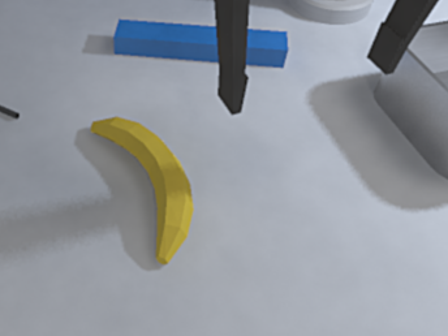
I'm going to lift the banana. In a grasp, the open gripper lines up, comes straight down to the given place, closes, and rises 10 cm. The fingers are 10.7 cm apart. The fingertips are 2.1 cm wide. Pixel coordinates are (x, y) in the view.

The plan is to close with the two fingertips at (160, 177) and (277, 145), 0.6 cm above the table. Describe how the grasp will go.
A finger hits the banana on the way in.
